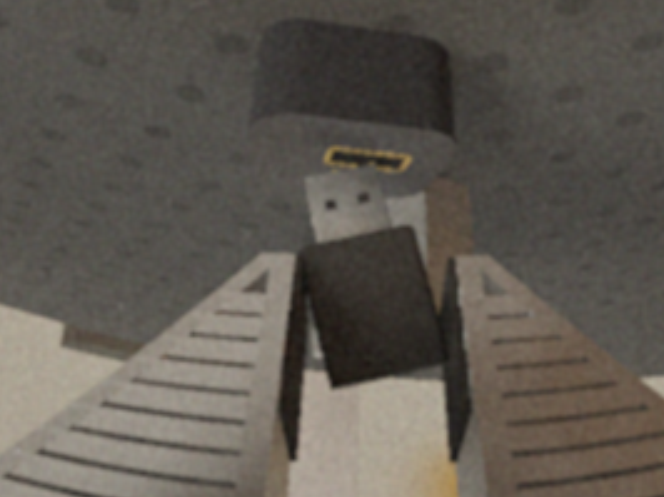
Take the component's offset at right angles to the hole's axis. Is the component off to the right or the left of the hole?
It's off to the left.
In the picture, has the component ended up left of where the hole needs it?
Yes
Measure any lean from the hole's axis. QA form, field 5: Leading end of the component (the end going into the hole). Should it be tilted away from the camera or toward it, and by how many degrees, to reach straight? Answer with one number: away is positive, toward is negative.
3.4°
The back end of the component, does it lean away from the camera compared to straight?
Yes
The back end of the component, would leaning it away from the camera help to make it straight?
No
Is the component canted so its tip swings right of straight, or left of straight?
Left
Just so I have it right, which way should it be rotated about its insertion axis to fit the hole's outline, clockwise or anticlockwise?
Clockwise
